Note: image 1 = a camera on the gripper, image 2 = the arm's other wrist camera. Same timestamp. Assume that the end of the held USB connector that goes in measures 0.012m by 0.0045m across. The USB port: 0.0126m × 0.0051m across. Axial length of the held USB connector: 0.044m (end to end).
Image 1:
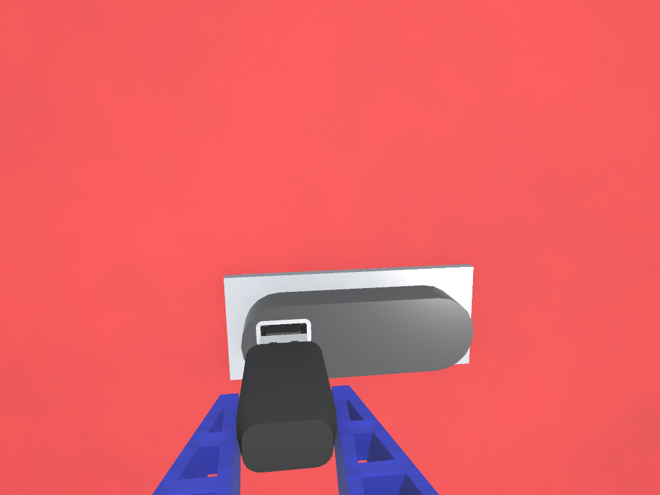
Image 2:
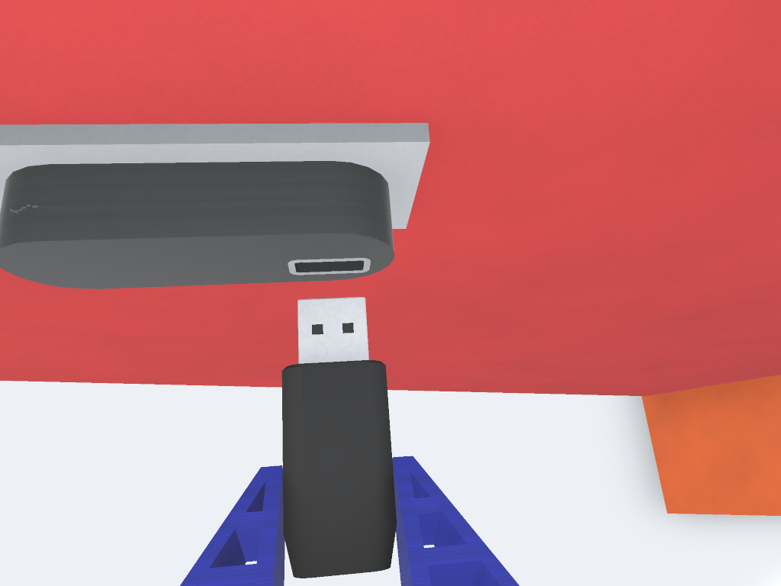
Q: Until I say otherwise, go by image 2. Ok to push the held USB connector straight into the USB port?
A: Yes. It's lined up and straight, so guide it straight in.

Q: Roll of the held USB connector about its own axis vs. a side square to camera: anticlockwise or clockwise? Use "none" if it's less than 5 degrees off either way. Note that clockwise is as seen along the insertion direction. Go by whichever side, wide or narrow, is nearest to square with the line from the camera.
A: none

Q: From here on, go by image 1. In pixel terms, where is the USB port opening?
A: (283, 332)

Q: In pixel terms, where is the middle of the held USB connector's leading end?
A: (283, 342)

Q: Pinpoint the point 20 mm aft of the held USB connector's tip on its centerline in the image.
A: (285, 378)

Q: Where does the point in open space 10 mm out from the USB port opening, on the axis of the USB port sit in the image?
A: (284, 347)

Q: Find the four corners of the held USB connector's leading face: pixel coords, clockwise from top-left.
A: (260, 335), (306, 333), (307, 349), (260, 352)

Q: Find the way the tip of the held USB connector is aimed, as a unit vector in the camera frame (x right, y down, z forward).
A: [-0.12, -0.18, 0.98]

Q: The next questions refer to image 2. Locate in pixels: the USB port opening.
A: (329, 266)

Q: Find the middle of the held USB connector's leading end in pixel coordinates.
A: (331, 301)

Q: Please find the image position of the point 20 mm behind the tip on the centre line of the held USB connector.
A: (336, 413)

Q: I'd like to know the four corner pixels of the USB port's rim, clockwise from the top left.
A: (294, 262), (364, 260), (363, 270), (296, 272)

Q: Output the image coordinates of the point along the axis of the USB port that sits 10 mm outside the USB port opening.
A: (331, 318)

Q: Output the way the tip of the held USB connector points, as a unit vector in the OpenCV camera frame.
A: [-0.07, -0.95, 0.30]

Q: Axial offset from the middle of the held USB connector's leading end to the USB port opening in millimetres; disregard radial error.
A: 7 mm

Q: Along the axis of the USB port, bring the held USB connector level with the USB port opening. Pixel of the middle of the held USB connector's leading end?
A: (330, 266)

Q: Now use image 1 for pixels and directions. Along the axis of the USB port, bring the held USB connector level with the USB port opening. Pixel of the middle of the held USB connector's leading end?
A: (283, 332)

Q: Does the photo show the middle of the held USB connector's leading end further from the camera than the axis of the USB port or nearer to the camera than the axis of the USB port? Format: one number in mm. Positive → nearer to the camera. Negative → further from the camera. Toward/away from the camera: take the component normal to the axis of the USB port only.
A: 0
